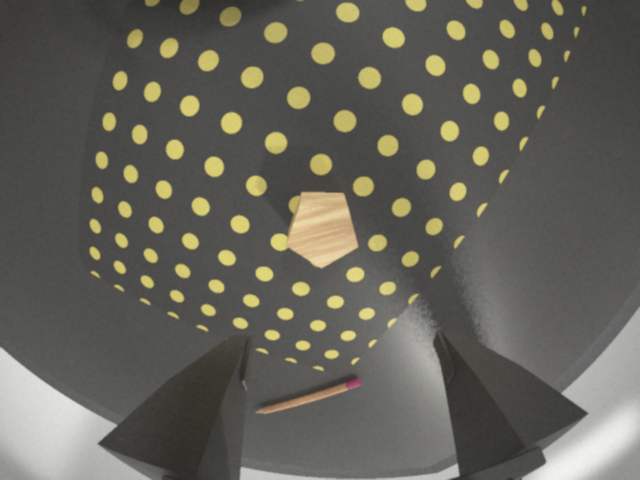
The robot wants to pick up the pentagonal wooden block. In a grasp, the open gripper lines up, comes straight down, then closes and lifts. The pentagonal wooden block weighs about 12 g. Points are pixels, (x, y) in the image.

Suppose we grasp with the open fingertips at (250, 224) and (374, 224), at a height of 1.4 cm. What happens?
It's held firmly, and lifts cleanly.
